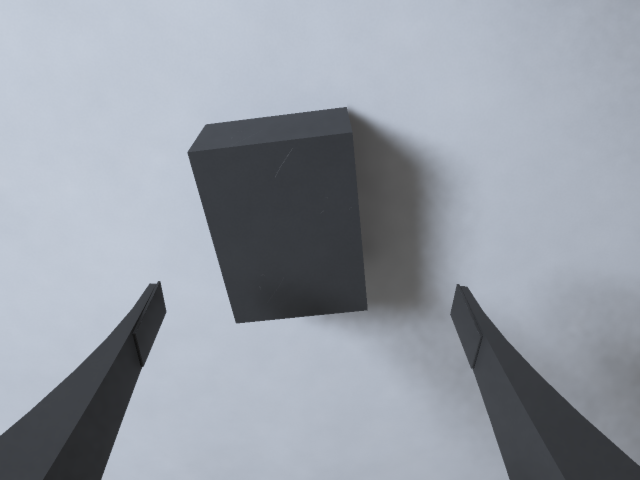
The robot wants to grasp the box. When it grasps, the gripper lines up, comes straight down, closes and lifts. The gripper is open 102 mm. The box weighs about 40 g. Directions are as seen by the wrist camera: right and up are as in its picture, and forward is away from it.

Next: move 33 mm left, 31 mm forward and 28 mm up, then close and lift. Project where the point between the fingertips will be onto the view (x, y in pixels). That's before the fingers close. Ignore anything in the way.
(231, 222)

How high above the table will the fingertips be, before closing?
21 mm

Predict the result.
A finger hits the box on the way in.

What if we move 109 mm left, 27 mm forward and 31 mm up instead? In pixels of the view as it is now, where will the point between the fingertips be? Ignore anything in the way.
(44, 215)

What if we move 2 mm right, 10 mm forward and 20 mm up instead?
(315, 239)

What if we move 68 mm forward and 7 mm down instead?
(312, 293)

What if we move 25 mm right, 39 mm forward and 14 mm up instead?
(367, 255)
